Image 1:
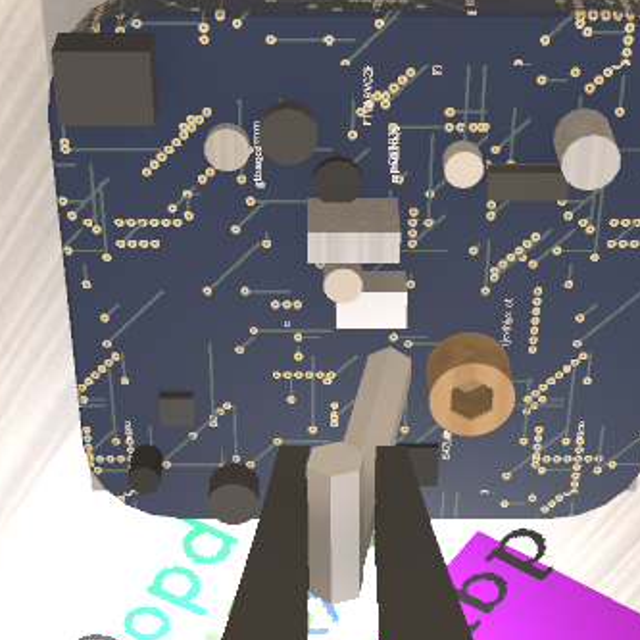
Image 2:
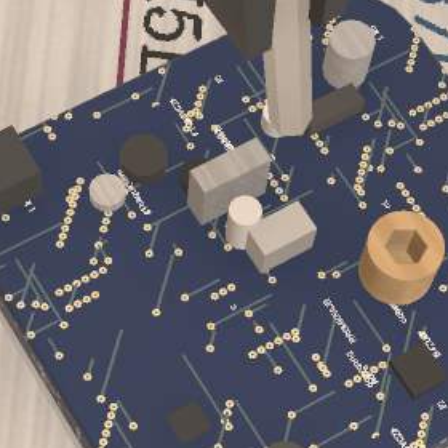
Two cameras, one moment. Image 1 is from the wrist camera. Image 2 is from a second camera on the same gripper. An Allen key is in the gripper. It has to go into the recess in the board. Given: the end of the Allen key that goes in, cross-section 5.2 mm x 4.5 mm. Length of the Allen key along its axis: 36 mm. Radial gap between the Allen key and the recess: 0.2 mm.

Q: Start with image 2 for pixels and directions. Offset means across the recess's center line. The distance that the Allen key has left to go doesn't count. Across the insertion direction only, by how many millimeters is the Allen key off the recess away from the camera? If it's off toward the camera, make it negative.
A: +2.1 mm
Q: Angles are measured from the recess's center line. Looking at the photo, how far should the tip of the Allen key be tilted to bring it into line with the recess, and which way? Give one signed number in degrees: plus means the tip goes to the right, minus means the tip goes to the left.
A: -6°
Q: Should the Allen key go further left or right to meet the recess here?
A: right
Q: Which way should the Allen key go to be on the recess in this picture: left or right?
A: right
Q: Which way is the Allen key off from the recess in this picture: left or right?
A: left
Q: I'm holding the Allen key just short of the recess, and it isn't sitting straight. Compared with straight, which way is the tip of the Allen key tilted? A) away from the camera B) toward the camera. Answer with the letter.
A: A
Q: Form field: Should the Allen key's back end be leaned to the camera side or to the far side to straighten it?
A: The back end should be leaned 9° to the far side.
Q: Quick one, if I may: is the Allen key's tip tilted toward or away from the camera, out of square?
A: Away
